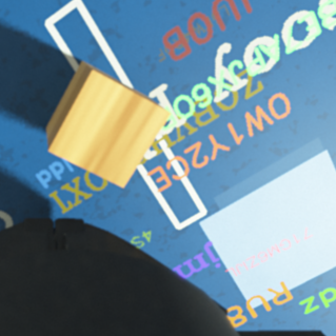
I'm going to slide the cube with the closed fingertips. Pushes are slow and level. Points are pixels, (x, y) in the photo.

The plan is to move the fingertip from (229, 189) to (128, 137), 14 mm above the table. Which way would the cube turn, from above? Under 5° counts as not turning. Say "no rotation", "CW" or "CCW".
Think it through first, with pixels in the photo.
In the photo, it goes mostly left.
The center of mass is at (101, 121). Projected to the push's height, it's at (104, 125).
The push's line passes through the center of mass.
Pushing left, through the center of mass, slides it with almost no turn.
Answer: no rotation
